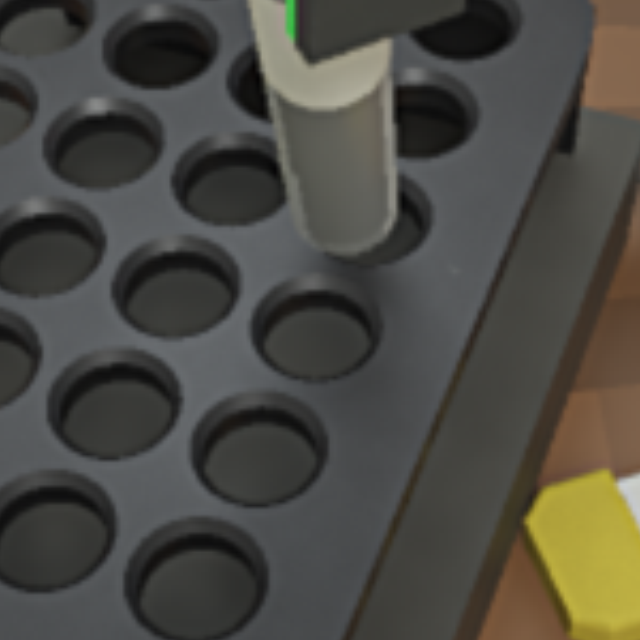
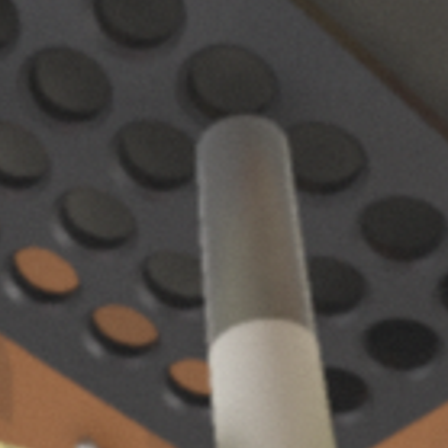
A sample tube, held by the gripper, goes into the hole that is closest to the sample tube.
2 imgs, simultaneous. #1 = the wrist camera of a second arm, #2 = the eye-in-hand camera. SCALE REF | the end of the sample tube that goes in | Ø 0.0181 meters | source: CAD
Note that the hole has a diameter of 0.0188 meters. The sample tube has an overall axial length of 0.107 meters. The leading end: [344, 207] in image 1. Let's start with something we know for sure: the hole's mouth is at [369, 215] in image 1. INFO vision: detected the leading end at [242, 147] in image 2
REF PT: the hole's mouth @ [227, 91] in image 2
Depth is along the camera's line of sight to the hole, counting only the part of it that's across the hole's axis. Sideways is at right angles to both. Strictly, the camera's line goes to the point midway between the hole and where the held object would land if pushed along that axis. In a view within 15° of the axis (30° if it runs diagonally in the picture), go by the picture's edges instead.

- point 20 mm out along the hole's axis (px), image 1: [368, 137]
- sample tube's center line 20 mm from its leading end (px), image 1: [337, 154]
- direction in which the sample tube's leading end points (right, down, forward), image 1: [0.07, 0.27, 0.96]
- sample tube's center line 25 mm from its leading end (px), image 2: [250, 234]
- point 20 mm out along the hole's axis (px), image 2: [205, 143]
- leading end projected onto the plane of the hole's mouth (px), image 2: [252, 119]
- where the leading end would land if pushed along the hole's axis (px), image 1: [344, 247]

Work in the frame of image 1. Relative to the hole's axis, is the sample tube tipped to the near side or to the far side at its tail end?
near side

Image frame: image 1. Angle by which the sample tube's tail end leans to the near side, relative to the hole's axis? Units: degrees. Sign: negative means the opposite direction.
16

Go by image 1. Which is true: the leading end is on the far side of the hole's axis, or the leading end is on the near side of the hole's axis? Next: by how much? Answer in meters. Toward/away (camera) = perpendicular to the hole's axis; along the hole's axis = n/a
0.007 m to the near side

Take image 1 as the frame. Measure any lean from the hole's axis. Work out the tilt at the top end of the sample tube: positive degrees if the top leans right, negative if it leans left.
-2°

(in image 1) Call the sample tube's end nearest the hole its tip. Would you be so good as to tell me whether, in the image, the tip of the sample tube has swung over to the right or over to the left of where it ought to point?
It has swung 2° over to the right.
